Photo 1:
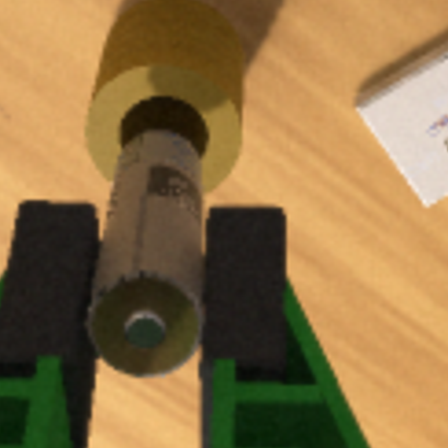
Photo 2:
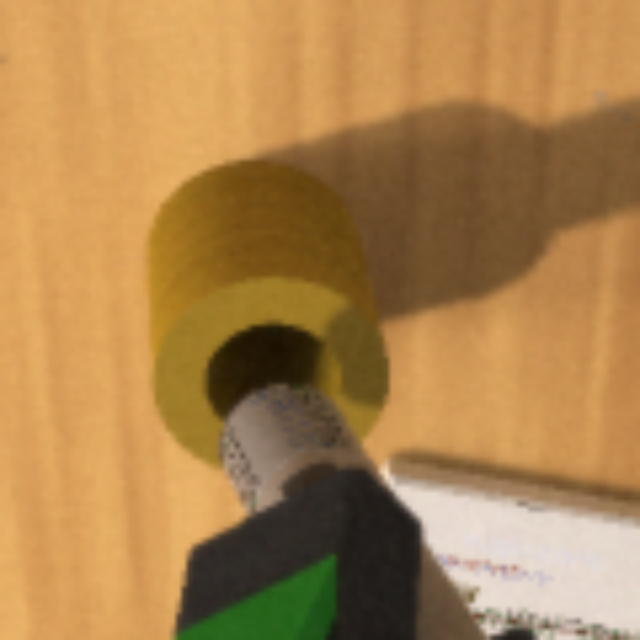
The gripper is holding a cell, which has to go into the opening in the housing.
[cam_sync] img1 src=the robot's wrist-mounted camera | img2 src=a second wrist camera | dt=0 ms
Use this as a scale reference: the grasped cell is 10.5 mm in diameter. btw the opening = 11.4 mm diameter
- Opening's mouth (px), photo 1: [163, 136]
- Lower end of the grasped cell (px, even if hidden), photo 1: [159, 171]
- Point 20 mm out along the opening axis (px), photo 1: [152, 221]
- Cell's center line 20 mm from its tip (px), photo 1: [154, 231]
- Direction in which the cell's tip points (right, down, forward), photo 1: [-0.07, -0.35, 0.93]
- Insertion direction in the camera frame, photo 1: [-0.02, -0.54, 0.84]
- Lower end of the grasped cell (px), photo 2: [282, 440]
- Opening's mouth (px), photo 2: [273, 382]
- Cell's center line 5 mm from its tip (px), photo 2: [298, 469]
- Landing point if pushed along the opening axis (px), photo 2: [273, 382]
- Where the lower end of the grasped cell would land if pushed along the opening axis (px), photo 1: [164, 136]
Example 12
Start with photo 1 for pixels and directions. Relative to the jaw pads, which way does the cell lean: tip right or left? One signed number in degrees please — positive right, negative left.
-2
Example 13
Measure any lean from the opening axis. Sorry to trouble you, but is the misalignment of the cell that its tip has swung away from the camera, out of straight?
Yes
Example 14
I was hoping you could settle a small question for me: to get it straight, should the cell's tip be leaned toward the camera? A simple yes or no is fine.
Yes
